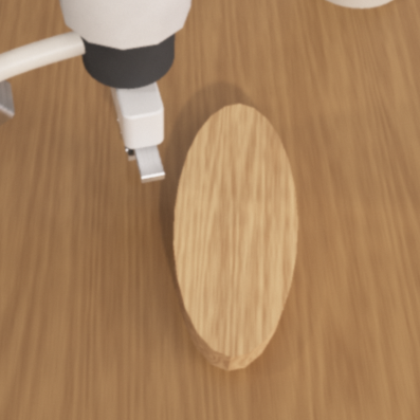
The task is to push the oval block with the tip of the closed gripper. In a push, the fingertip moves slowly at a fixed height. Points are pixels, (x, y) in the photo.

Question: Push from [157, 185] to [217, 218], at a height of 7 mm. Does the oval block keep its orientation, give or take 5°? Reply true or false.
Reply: true
